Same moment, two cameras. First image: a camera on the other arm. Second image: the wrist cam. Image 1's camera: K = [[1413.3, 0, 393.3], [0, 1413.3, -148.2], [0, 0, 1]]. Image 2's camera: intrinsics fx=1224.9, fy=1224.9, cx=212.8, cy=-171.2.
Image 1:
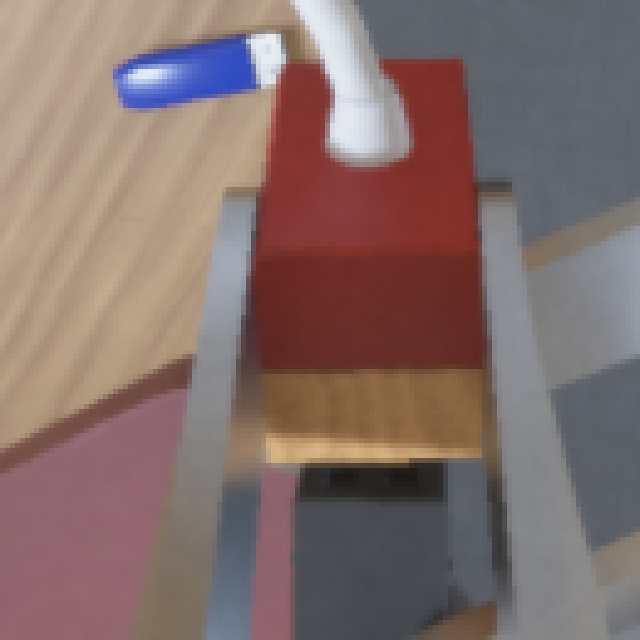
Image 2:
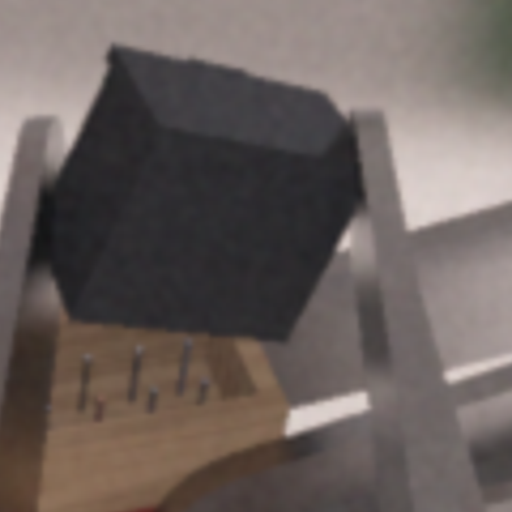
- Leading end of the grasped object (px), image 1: (377, 433)
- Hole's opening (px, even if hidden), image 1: (376, 338)
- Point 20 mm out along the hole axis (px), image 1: (382, 483)
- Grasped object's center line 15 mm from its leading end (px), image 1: (378, 572)
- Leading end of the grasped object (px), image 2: (158, 287)
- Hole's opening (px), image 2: (121, 362)
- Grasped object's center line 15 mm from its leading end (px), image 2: (216, 173)
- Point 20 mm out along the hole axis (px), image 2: (142, 215)
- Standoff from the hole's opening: 9.8 mm
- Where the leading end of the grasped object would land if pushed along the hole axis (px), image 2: (148, 356)
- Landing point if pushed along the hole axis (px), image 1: (374, 359)
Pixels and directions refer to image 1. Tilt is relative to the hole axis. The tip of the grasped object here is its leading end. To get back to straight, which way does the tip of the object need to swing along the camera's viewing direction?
Toward the camera
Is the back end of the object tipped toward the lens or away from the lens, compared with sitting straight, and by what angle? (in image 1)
Toward the lens, 19°
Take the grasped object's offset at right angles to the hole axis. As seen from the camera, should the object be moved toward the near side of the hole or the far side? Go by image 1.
far
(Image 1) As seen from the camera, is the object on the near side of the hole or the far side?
near
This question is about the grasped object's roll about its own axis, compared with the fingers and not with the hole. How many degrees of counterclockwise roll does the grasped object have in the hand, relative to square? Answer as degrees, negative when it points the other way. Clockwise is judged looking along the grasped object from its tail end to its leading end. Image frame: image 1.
25
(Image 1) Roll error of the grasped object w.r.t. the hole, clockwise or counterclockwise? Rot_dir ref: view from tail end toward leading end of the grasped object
Counterclockwise
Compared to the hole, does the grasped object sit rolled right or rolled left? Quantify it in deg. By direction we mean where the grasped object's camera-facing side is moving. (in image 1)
3° left
